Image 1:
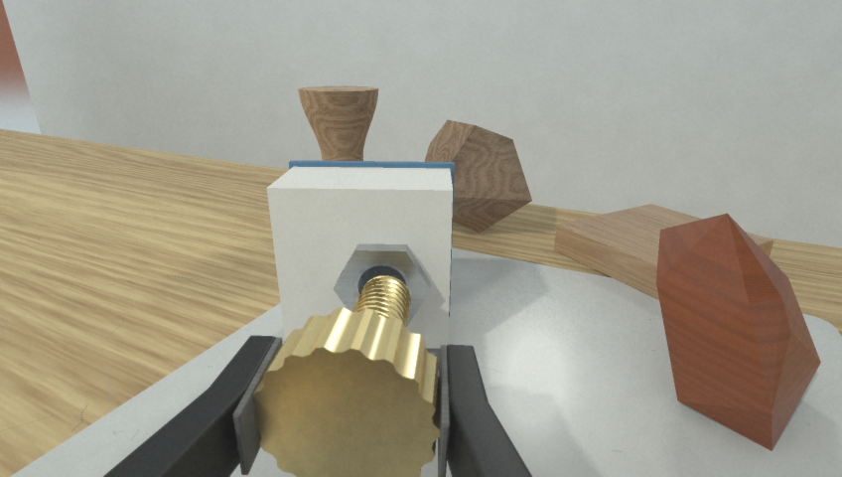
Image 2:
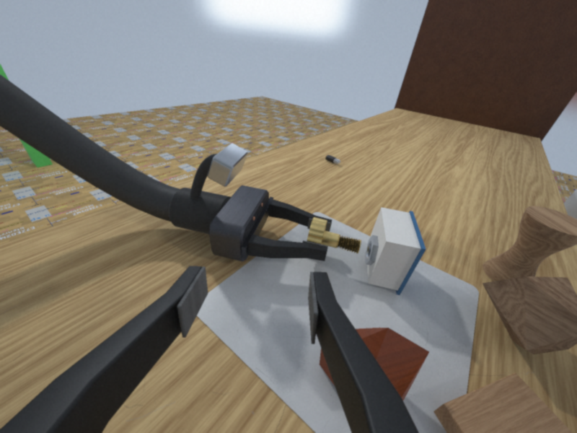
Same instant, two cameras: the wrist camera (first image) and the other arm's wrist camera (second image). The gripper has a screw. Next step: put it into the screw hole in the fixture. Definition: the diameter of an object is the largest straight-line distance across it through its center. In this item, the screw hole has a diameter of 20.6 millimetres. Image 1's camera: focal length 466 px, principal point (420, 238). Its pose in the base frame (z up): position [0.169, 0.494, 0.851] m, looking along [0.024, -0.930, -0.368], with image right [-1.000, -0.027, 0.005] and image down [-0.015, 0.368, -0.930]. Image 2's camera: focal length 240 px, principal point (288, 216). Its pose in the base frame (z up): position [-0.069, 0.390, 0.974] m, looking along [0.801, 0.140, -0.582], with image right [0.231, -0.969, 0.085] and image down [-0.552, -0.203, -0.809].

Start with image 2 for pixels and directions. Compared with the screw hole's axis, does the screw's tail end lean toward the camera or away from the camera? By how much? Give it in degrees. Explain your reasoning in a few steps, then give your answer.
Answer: If it were straight, the screw would be seen about 81° from end-on
It's seen about 83° from end-on
Its tail end leans 83 - 81 = 2° away from the camera, so its tip points toward the camera
Final answer: away, 2°
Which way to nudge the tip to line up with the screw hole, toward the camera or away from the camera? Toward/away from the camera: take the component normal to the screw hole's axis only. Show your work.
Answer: Image 2: tip at (359, 246), screw hole at (368, 249)
Image 1: tip at (386, 297), screw hole at (381, 290)
Let g be the gap along the axis, d the offset away from image 2's camera, and s the offset downward in image 2
s ≈ -1.1 mm
In image 2 it looks 12.3 mm out along the axis: 0.98 g + 0.2 d = 12.3
In image 1 it looks 2.3 mm across the axis (right is positive): -0.61 d + 0.79 s = 2.3
Solving: g = 13.6 mm, d = -5.2 mm
Final answer: away
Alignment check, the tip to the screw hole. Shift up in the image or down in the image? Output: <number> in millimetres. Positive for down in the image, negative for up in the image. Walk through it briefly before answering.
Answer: Tip at (359, 246), screw hole at (368, 249)
Gap along the axis ≈ 13.6 mm
Pushed straight in, it lands at (369, 249)
Its miss has a component of 0.8 px up in the image
Scale that way ≈ 0.75 px/mm
Offset = 0.8 / 0.75 = 1.1 mm
Final answer: 1.1
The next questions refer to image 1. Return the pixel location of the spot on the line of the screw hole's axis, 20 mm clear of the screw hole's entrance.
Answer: (376, 315)
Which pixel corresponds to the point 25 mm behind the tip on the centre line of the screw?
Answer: (374, 333)
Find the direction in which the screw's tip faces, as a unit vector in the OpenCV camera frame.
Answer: [0.09, -0.36, 0.93]
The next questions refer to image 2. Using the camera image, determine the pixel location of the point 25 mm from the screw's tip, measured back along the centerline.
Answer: (340, 242)
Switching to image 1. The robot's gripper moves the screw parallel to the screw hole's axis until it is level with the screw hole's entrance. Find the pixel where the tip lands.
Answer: (389, 281)
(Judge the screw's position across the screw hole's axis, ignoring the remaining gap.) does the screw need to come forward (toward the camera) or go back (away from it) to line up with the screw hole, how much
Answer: back, 4.6 mm
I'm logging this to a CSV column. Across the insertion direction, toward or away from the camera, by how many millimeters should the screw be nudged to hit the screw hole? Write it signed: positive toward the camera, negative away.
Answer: -4.6
